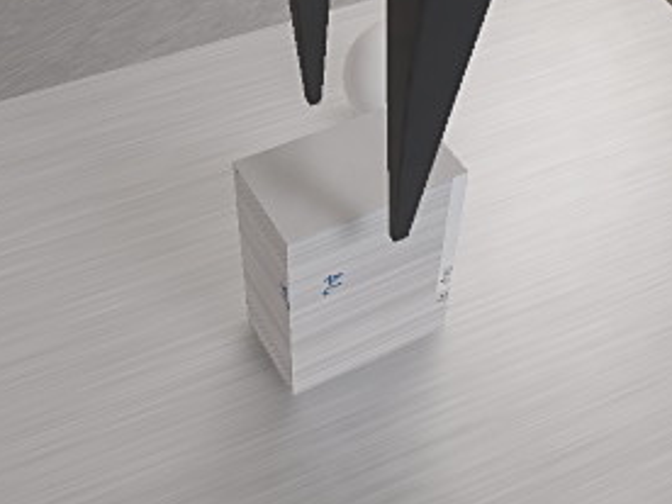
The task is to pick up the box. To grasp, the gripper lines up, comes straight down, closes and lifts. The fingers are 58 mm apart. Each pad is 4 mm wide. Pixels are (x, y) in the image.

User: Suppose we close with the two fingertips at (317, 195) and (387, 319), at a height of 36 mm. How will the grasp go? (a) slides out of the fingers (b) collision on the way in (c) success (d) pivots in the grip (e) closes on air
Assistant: c
